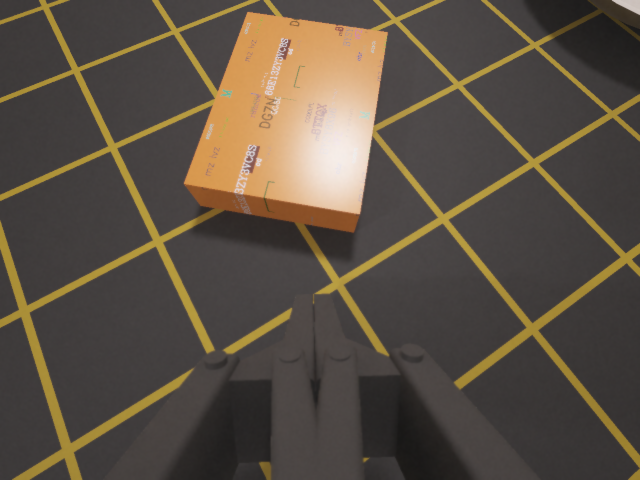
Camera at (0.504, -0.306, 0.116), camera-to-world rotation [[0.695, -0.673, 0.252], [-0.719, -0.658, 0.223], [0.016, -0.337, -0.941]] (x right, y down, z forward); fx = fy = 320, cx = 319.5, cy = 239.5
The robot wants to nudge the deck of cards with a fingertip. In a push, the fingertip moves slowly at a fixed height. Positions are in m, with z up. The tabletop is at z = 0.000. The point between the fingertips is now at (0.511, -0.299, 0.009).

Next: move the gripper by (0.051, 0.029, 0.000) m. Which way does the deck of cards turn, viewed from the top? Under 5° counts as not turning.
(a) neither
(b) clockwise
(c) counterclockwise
c

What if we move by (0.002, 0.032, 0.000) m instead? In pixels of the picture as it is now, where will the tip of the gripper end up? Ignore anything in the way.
(252, 252)
